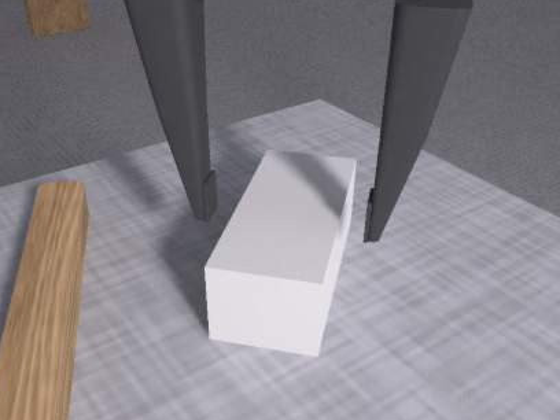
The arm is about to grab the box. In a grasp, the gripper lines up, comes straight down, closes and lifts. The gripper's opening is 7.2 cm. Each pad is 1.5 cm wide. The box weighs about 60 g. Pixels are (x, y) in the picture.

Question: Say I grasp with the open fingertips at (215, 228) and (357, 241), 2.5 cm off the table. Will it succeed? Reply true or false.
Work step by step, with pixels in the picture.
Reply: Way in: clear.
The fingers overlap it by 1.6 cm from their tips.
Width at the pads: 5.0 cm
Once gripped, the pads press on it head-on.
Weight: about 60 g
Center of mass: (289, 240), 0.2 cm horizontally from the middle of where it's gripped
The pads can hold that.
Answer: true
